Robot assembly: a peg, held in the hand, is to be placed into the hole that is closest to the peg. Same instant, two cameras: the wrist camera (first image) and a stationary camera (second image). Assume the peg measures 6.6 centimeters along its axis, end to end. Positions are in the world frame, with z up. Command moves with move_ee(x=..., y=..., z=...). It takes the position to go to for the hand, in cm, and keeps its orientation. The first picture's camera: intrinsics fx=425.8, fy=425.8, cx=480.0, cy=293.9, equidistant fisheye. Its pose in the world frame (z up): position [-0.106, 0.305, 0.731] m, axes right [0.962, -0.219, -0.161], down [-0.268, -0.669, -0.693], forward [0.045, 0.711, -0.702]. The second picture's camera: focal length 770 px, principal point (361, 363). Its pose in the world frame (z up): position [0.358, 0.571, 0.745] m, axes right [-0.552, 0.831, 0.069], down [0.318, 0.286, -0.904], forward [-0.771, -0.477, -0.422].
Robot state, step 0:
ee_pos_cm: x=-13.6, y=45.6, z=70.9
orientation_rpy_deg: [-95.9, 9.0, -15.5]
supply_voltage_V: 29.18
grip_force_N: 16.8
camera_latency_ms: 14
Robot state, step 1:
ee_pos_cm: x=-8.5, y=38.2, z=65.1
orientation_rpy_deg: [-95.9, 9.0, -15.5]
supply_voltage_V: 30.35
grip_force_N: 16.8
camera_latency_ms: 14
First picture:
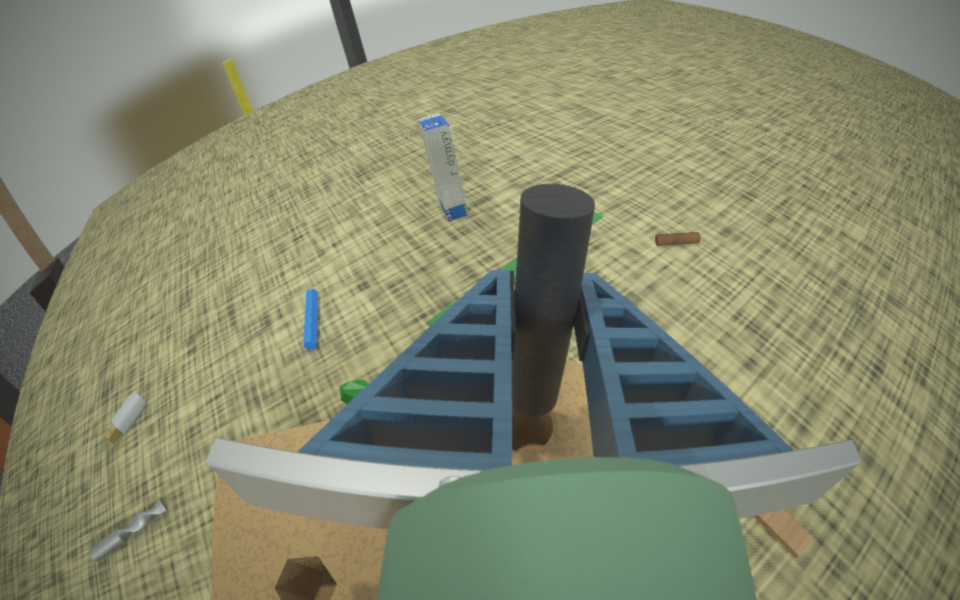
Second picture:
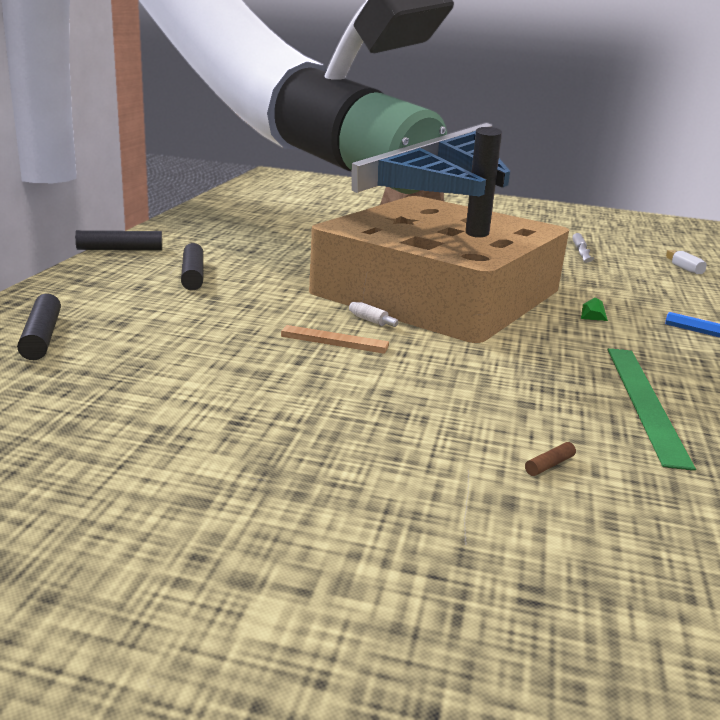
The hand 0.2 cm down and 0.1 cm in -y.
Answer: move_ee(x=-8.5, y=38.1, z=64.9)
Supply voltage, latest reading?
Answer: 30.35 V
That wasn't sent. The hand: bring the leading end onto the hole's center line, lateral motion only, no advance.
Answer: move_ee(x=-8.9, y=38.1, z=65.1)
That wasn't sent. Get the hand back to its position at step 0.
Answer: move_ee(x=-13.6, y=45.6, z=70.9)
